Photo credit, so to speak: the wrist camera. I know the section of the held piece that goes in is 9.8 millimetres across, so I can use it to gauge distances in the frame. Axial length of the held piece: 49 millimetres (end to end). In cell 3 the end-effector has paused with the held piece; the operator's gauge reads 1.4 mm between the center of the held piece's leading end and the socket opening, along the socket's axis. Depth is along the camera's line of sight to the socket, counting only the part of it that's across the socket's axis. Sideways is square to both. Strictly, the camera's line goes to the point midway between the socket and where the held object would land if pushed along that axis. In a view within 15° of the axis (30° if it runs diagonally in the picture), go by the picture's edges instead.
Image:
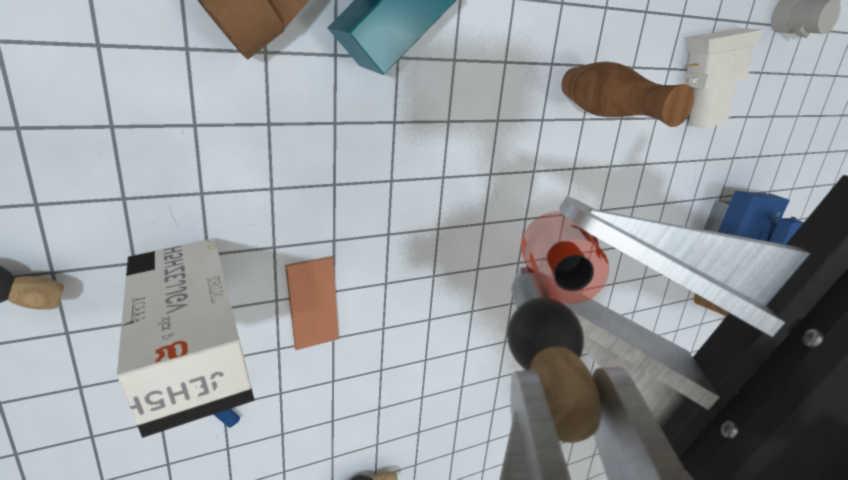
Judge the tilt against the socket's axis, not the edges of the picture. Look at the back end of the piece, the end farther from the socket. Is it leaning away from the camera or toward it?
Away
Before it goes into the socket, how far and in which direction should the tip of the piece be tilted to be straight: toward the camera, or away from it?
9° away from the camera
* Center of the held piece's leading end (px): (528, 286)
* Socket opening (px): (573, 273)
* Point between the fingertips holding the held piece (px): (560, 386)
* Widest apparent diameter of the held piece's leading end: 33 px
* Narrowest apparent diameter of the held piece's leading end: 27 px
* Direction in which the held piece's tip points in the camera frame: [-0.01, -0.48, 0.87]
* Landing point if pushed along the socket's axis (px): (527, 284)
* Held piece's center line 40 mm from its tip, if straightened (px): (559, 368)
